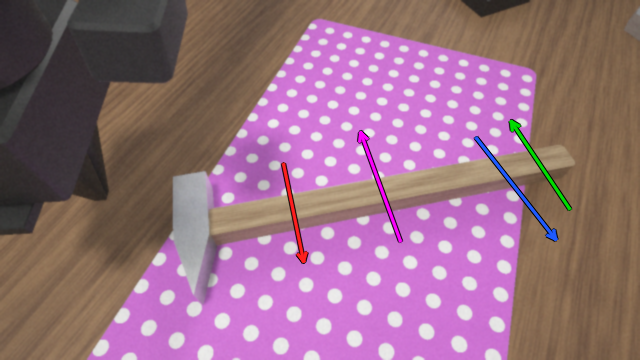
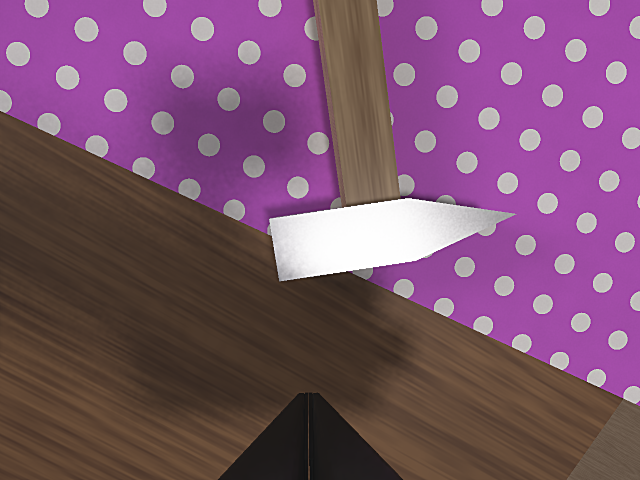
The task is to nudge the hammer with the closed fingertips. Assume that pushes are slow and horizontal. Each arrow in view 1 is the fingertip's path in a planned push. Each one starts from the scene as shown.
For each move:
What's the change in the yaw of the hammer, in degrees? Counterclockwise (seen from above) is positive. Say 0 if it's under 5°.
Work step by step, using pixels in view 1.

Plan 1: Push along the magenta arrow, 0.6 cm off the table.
Center of mass: (231, 219)
Path: (400, 241) to (360, 132)
Looking along the push, its line passes 9.9 cm right of the center of mass.
Pushing on the right turns it counterclockwise.
Answer: 33

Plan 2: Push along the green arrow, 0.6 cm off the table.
Center of mass: (231, 219)
Path: (569, 208) to (511, 121)
Looking along the push, its line passes 21.3 cm right of the center of mass.
Pushing on the right turns it counterclockwise.
Answer: 15
